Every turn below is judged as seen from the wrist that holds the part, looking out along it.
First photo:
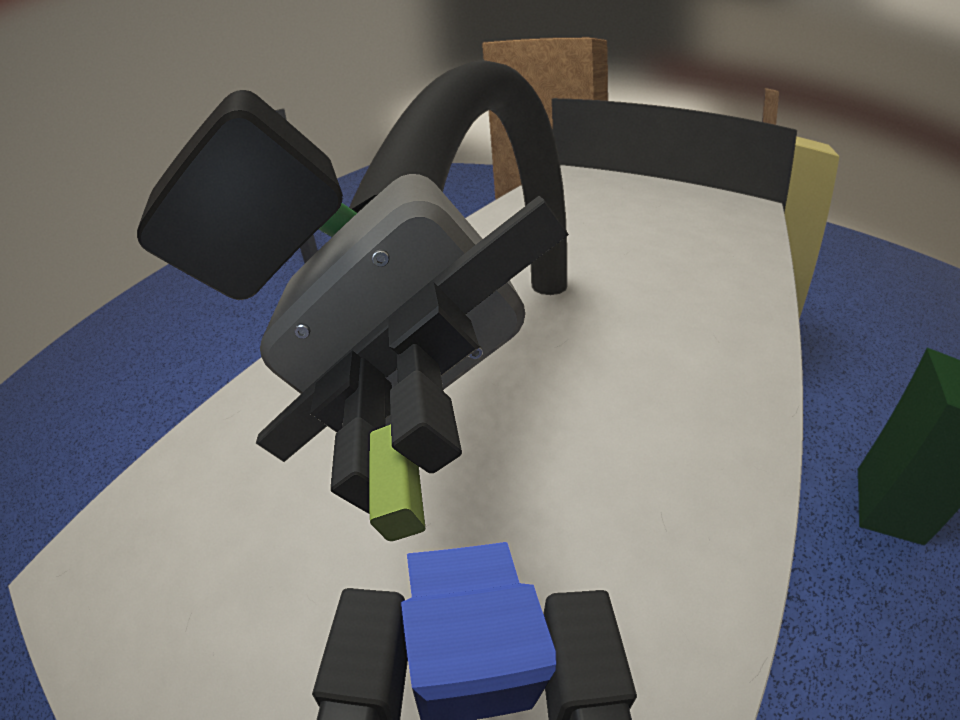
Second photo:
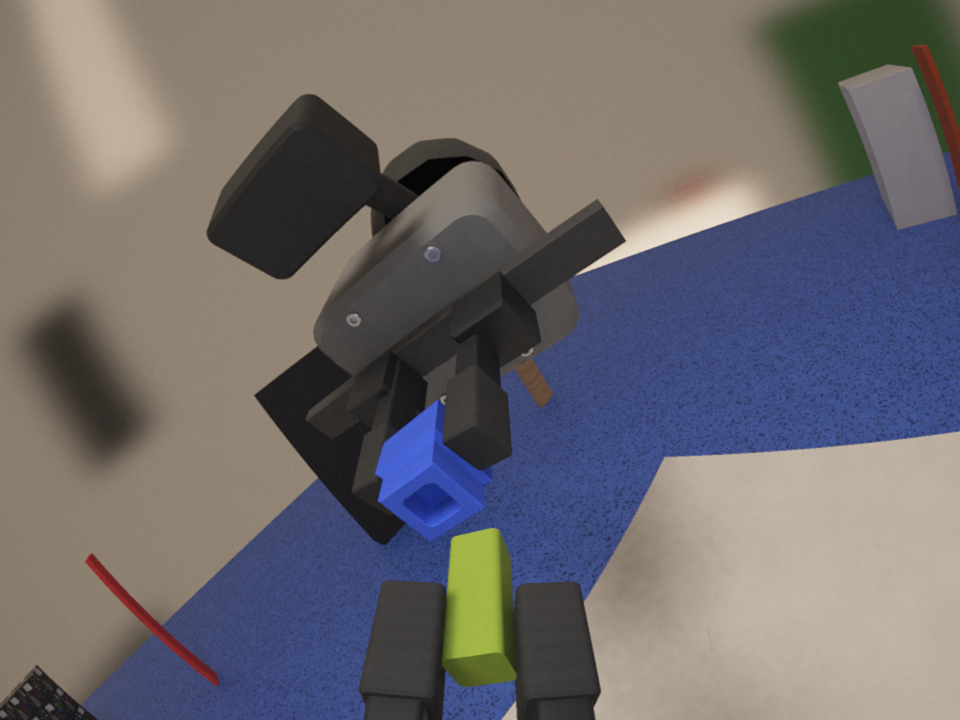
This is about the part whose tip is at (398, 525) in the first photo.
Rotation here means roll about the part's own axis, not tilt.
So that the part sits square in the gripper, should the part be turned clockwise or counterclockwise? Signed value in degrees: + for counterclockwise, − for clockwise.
-18.2
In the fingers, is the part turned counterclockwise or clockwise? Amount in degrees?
counterclockwise, 18.2°
